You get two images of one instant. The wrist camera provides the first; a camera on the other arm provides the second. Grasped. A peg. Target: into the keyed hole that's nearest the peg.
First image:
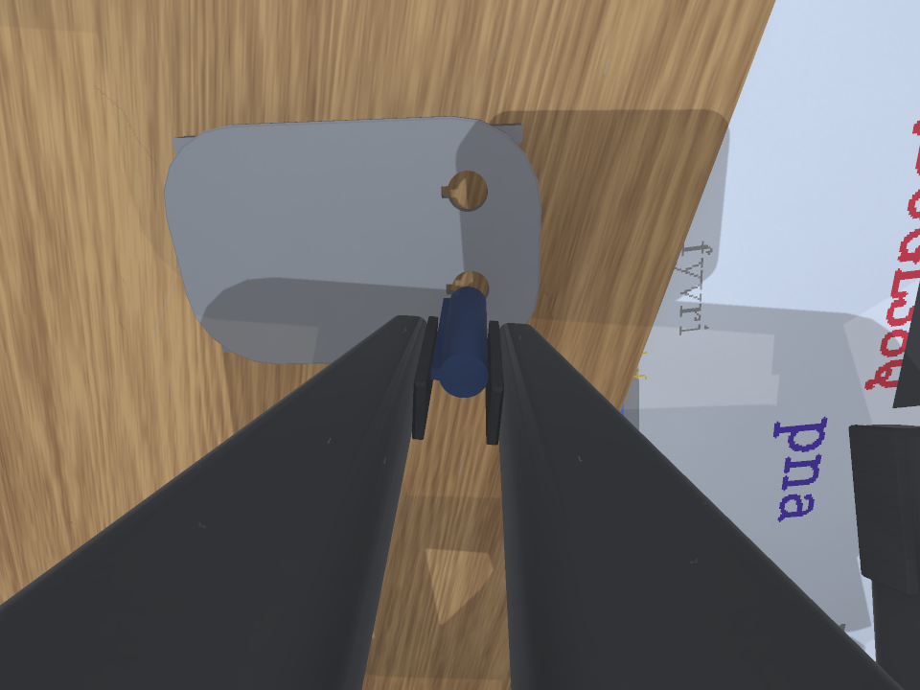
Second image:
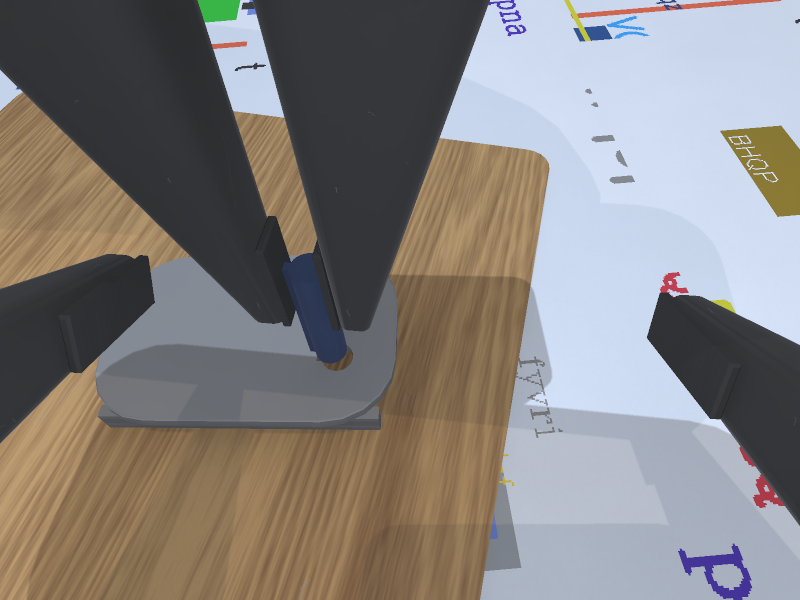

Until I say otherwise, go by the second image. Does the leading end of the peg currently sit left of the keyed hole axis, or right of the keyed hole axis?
left
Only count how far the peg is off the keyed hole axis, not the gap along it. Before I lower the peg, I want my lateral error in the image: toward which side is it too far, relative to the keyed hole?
The left.
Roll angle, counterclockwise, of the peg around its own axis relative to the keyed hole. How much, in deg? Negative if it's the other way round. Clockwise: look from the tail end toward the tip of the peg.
-6
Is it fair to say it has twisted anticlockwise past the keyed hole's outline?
No
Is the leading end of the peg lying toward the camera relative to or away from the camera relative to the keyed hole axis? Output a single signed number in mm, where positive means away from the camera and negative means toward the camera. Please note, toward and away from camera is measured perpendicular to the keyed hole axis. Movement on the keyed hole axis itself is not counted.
-1
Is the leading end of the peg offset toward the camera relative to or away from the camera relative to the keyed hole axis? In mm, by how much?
toward, 1 mm
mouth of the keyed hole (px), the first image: [470, 288]
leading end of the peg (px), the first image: [467, 304]
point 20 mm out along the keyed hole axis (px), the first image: [468, 327]
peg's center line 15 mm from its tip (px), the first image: [465, 335]
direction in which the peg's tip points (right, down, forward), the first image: [0.03, -0.42, 0.91]
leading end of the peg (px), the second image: [331, 349]
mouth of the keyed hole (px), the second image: [337, 356]
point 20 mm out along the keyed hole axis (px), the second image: [324, 308]
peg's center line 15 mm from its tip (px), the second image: [320, 312]
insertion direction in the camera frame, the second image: [0.05, 0.58, 0.81]
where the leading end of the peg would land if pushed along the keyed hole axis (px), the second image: [334, 361]
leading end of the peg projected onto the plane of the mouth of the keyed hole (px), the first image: [468, 294]
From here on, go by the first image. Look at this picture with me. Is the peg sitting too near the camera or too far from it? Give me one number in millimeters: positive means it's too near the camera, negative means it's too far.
-1 mm
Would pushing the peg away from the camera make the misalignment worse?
Yes
